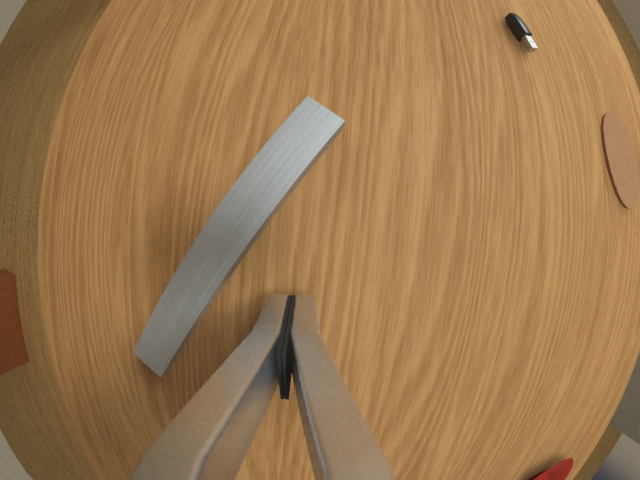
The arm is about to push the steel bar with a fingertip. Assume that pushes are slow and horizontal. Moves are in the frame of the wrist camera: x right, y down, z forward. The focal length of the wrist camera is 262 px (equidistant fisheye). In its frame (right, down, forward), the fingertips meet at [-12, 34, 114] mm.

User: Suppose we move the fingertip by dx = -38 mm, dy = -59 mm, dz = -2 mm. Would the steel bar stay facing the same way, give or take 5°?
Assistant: No.

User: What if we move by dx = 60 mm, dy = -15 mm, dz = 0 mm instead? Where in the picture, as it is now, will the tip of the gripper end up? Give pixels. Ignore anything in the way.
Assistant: [423, 279]
